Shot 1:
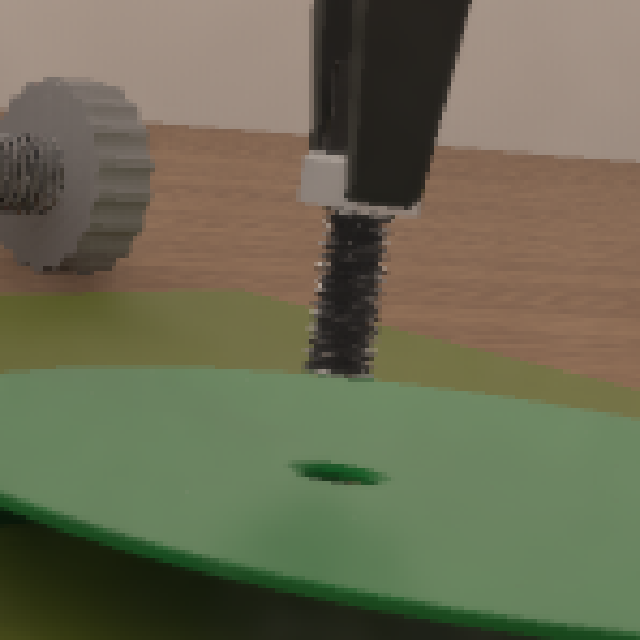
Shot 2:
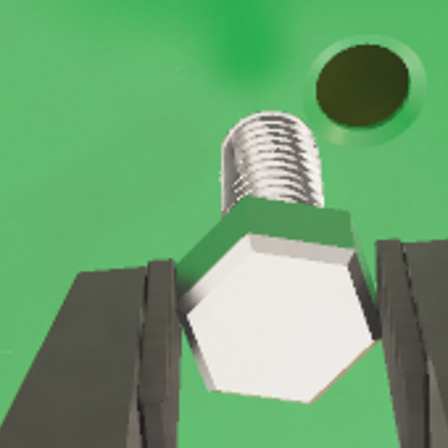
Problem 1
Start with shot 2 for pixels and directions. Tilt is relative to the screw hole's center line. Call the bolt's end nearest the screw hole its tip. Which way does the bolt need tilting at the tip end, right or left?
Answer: Left
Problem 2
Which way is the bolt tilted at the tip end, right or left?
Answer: Right
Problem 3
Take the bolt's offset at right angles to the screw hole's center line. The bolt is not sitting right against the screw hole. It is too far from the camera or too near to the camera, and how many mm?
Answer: Too near to the camera, by 3 mm.
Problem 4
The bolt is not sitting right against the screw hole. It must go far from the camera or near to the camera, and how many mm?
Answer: Far from the camera, by 3 mm.
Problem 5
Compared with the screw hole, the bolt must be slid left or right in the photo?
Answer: Right
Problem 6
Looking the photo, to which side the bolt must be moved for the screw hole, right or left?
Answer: Right
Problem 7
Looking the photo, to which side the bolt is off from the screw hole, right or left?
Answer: Left
